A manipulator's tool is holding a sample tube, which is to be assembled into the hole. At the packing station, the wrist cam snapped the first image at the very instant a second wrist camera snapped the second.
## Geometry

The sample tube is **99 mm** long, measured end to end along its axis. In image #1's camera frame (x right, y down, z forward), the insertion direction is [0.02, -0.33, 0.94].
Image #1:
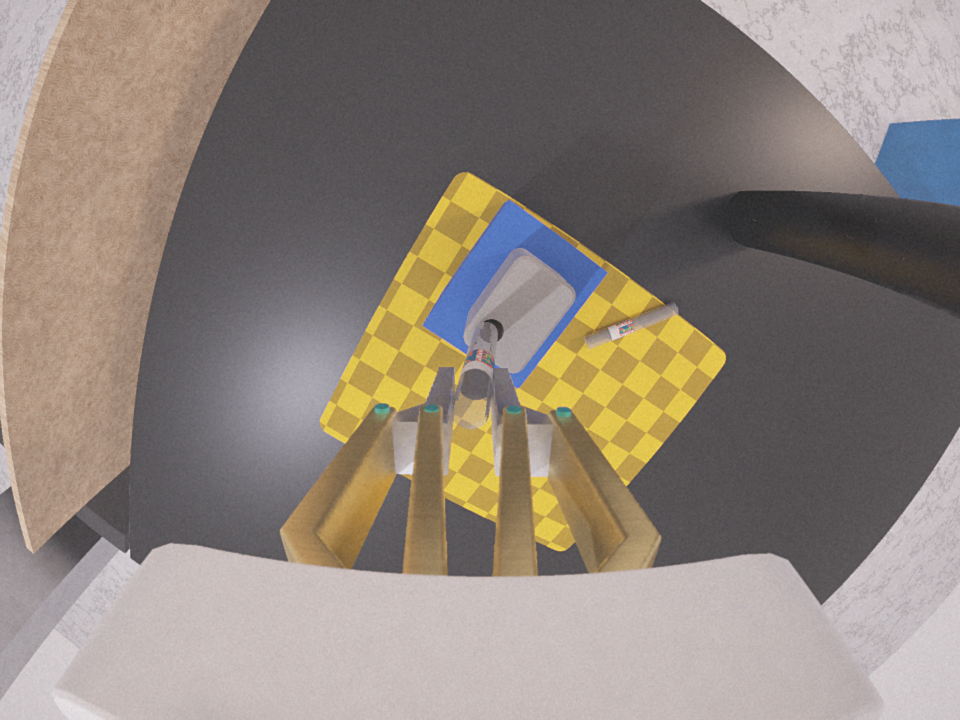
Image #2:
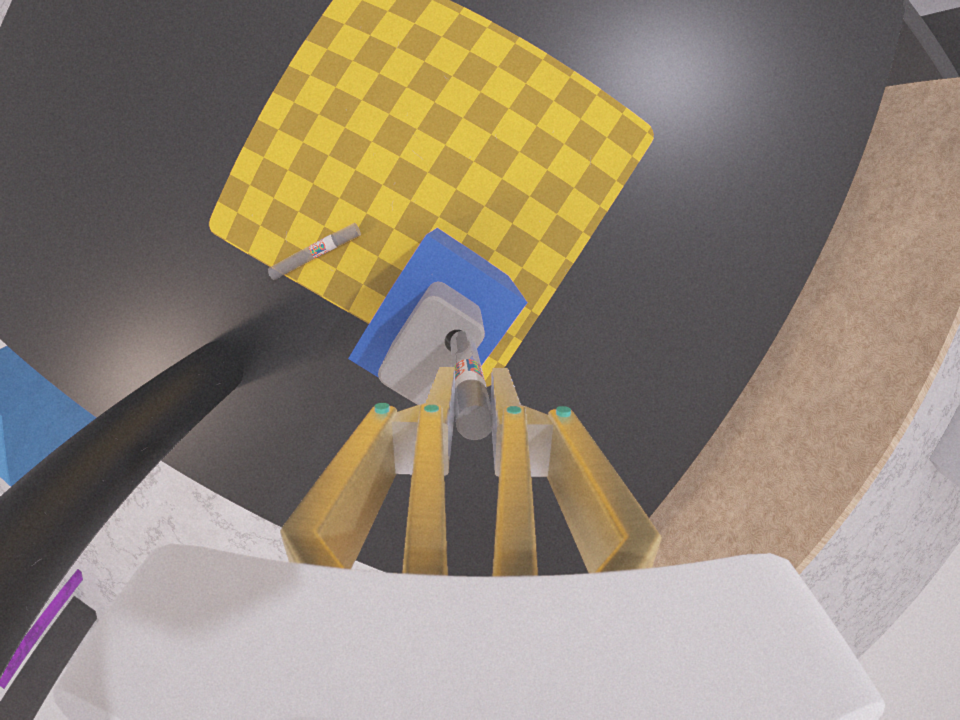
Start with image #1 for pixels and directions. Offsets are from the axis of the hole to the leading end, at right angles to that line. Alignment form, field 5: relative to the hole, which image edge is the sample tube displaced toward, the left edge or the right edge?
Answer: Left edge
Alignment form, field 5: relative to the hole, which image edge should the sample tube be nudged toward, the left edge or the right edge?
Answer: Right edge
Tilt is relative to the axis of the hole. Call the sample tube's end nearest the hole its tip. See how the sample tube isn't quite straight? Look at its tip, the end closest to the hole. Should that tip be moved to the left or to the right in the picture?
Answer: Left
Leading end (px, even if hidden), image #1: (485, 333)
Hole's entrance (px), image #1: (491, 331)
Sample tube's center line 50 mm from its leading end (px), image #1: (479, 364)
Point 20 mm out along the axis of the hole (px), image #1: (491, 341)
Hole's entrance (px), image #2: (457, 341)
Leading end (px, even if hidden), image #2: (462, 342)
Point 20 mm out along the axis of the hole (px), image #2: (456, 352)
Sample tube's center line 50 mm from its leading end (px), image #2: (467, 373)
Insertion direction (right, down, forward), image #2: [-0.04, -0.33, 0.94]
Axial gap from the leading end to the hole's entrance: 2.8 mm
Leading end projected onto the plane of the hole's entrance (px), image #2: (462, 340)
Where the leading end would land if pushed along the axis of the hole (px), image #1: (485, 331)
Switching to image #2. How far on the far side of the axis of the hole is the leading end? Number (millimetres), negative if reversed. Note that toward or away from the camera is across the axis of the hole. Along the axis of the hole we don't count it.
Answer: -0.6
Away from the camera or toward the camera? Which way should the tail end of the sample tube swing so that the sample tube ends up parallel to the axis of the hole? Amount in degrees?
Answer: 0°
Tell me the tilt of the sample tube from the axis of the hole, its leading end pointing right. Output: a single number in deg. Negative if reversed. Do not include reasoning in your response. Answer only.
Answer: -2
